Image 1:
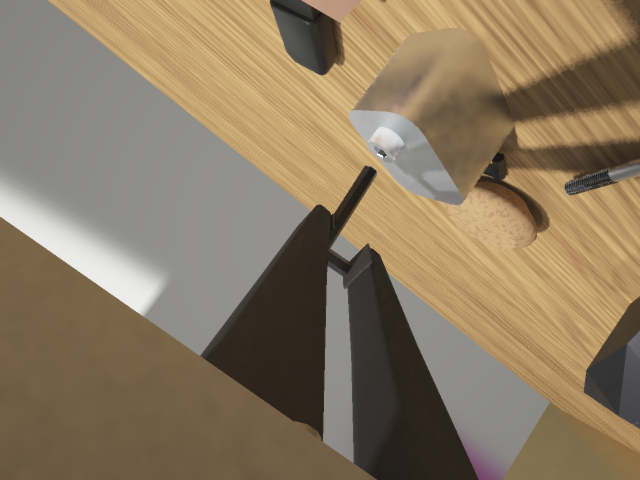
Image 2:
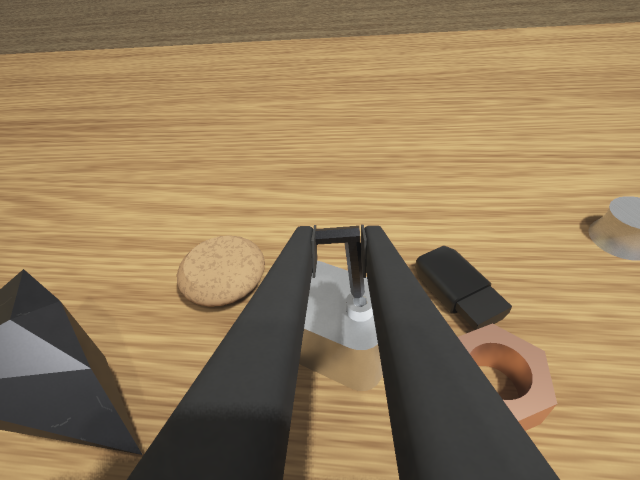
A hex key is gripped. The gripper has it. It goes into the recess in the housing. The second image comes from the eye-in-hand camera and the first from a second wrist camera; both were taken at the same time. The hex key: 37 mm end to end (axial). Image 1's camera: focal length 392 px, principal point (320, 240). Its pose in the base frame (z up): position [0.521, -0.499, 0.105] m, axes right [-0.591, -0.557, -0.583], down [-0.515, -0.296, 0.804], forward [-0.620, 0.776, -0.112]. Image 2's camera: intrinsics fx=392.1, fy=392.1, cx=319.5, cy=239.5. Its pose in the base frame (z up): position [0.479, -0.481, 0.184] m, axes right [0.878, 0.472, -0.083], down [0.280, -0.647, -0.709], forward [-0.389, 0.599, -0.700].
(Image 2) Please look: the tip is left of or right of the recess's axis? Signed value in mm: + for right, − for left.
-0.8

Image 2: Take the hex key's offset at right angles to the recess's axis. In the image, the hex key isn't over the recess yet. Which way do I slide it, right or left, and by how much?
Right, 0.8 mm

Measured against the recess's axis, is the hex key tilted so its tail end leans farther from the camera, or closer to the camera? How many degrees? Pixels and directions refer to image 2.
Closer, 3 degrees

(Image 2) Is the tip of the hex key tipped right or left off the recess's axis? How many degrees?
Right, 3 degrees

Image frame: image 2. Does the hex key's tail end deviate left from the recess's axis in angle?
Yes

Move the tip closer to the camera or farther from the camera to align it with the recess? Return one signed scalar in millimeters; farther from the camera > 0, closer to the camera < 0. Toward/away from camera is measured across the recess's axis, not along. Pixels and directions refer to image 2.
1.9

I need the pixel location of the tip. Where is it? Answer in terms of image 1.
(371, 169)

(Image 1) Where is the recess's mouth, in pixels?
(379, 152)

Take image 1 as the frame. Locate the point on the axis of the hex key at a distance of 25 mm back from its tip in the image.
(333, 228)

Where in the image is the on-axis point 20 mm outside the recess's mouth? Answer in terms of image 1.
(347, 196)

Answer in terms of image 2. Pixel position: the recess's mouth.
(359, 300)

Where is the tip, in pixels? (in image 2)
(357, 293)

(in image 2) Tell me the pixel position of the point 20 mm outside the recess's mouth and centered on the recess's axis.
(359, 268)

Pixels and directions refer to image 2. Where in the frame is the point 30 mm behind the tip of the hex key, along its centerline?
(352, 242)

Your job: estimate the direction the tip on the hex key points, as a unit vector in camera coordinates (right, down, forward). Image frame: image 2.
[0.13, 0.67, 0.73]

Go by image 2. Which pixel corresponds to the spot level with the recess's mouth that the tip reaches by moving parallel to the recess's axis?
(358, 304)

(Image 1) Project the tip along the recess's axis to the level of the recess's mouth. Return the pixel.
(383, 152)
